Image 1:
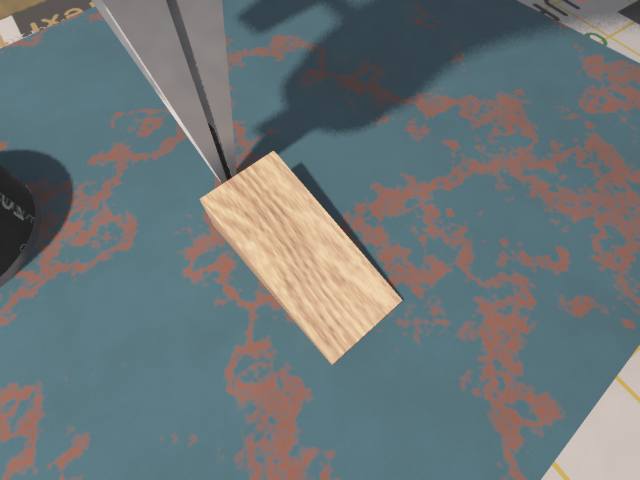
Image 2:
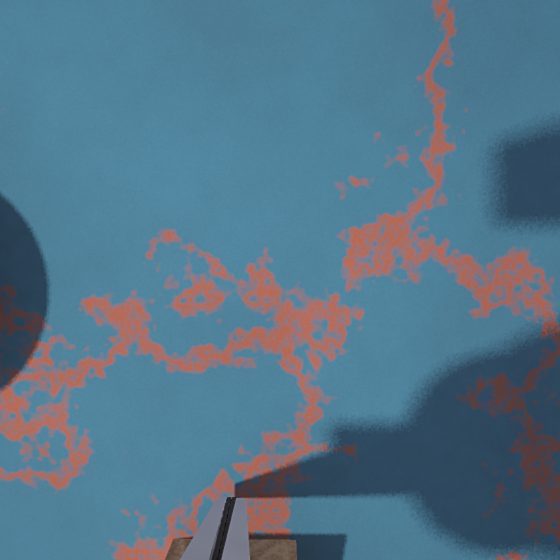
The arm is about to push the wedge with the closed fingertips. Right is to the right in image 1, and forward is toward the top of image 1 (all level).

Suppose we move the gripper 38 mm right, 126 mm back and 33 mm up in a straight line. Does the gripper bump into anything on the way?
Yes.
